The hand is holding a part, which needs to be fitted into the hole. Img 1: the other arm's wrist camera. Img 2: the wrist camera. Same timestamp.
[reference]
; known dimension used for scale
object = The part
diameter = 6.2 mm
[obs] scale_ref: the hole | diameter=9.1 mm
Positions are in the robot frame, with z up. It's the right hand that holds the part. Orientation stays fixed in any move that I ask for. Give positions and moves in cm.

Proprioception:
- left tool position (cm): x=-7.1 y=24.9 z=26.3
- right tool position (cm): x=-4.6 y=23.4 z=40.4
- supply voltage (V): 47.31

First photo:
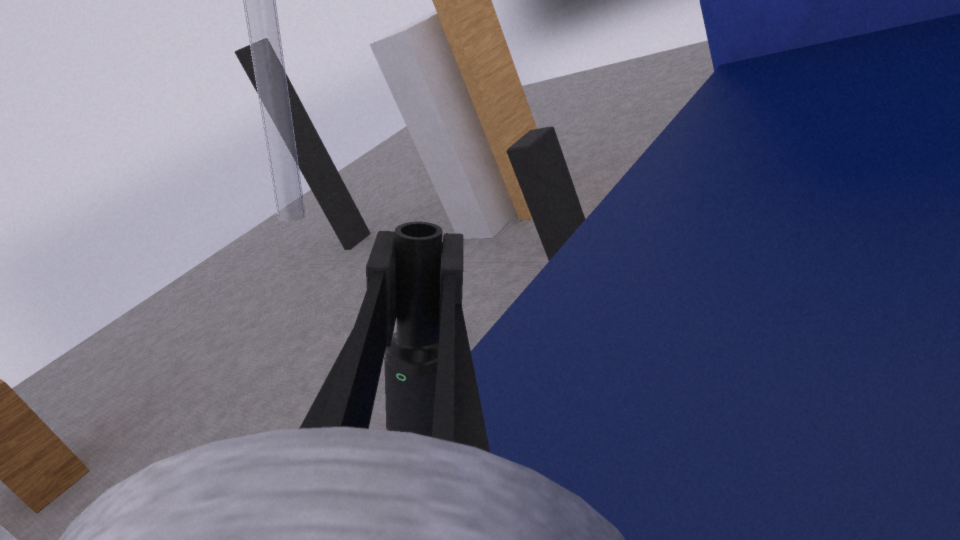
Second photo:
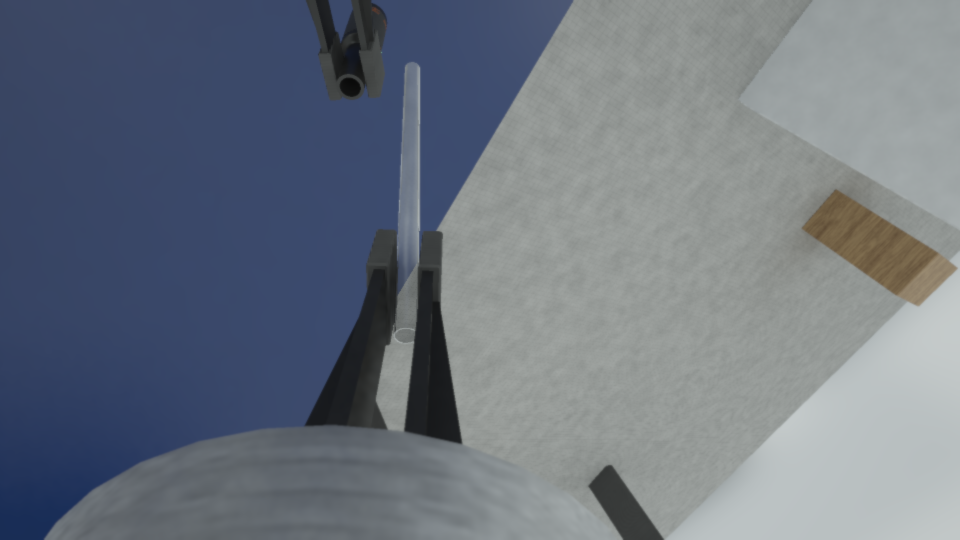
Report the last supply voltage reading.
47.31 V
